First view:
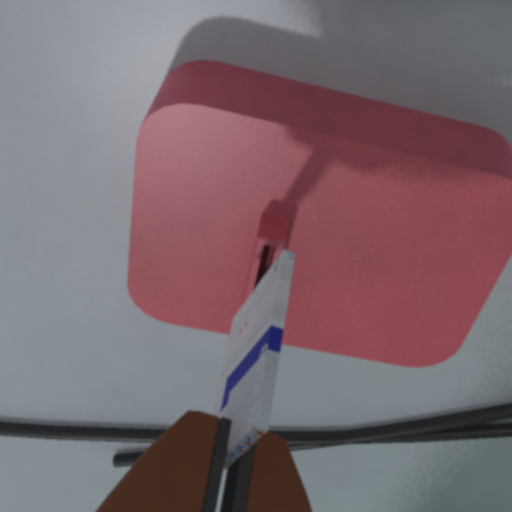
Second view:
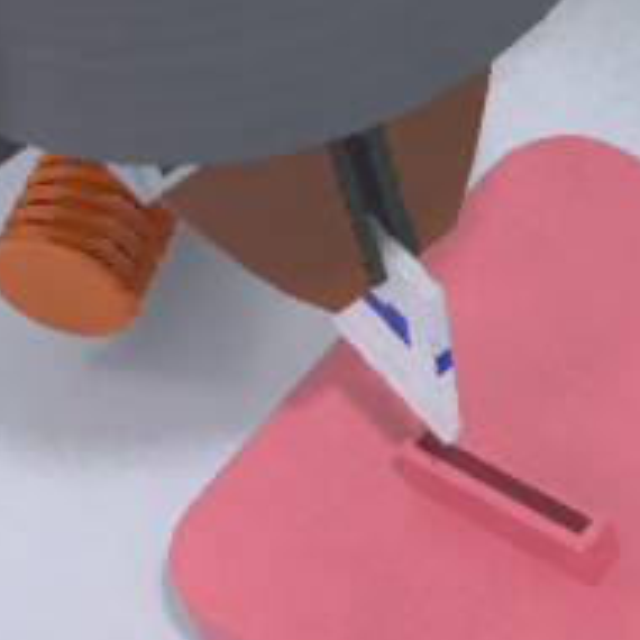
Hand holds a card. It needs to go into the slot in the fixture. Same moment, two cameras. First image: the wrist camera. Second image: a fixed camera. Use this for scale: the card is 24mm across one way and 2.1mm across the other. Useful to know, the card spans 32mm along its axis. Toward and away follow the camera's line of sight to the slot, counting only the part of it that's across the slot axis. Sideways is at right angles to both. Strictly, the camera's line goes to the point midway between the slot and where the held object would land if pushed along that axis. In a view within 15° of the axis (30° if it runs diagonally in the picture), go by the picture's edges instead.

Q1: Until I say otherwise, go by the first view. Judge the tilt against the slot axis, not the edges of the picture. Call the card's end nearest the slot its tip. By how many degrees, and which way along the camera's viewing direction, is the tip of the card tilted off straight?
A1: 9° toward the camera
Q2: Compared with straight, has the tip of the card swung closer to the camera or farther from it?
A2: closer
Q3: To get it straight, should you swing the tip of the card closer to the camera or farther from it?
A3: farther
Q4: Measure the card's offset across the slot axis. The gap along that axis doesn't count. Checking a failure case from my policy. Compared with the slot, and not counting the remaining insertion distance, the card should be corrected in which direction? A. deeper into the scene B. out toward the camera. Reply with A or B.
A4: A
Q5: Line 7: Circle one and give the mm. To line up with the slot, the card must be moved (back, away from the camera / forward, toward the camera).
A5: Back, away from the camera, 13 mm
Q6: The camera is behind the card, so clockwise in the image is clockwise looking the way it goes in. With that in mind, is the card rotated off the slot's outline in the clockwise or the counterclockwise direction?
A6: It's rotated off in the clockwise direction.
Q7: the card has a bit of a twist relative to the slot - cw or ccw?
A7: cw
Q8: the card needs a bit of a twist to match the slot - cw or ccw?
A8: ccw
